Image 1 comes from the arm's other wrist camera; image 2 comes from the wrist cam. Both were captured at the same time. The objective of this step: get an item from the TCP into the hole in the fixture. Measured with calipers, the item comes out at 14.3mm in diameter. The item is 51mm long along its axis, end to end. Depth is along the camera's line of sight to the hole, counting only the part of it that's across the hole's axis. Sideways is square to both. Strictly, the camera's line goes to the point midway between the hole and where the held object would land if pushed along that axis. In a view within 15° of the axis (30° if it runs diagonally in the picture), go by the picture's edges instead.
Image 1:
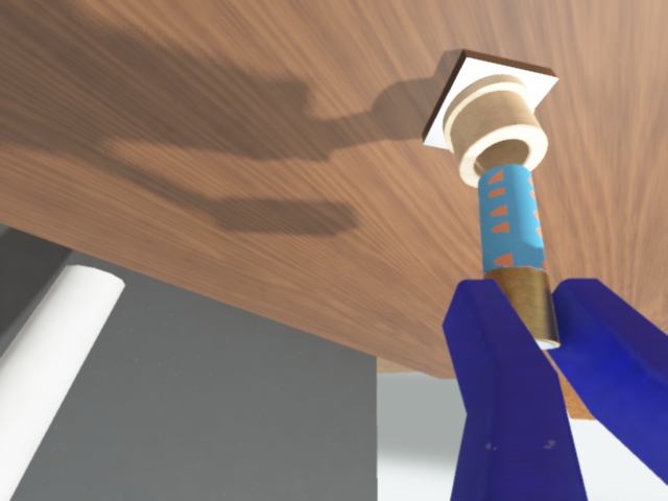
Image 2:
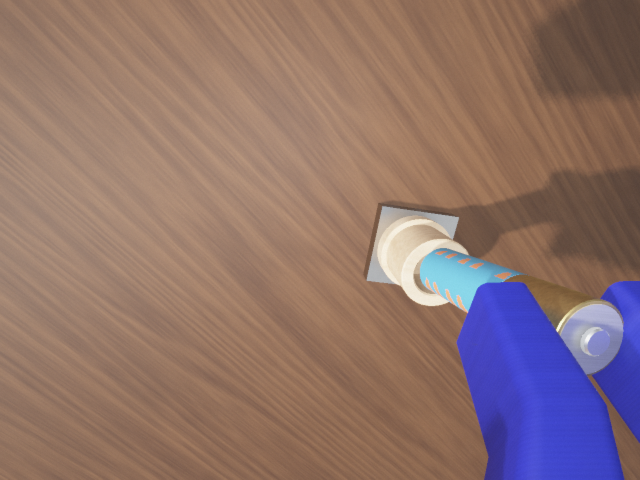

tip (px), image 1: (503,179)
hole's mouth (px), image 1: (500,161)
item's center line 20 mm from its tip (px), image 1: (509,234)
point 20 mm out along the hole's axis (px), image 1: (519,209)
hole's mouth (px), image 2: (437,273)
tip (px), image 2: (440,269)
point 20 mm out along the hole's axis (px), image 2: (466,301)
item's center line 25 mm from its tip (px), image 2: (493,294)
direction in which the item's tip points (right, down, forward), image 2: [-0.17, -0.17, 0.97]
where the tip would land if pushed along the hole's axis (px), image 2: (434,264)
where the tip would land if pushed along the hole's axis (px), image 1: (499,169)

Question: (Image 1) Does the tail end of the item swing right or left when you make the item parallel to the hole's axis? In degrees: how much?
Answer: right, 9°

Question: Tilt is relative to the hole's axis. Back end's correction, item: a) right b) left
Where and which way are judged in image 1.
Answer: a

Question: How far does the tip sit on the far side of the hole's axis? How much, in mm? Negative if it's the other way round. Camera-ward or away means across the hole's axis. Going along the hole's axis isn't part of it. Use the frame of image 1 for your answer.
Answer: +3.4

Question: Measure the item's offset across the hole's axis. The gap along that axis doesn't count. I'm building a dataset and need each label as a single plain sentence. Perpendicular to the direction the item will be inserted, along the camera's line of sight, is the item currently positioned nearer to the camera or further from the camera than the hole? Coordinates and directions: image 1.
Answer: It is positioned further from the camera.

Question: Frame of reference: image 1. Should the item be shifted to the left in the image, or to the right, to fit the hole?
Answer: It should be shifted to the right.

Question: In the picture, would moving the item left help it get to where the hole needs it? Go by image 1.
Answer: No

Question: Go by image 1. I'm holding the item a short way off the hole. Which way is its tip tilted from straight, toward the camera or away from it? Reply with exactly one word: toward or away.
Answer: toward

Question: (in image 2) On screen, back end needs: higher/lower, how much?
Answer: Lower, 10°

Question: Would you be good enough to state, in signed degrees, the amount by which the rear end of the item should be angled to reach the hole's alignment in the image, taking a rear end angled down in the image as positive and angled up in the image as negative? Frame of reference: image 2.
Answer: +10°
